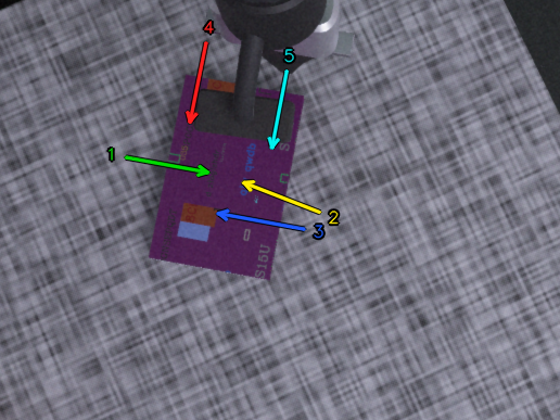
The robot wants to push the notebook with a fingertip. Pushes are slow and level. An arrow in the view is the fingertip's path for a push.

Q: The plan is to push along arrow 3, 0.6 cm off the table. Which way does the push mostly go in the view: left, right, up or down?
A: left

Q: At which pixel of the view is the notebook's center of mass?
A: (227, 177)

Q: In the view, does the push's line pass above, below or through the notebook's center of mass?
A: Below it

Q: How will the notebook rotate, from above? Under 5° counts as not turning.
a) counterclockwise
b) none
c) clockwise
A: c
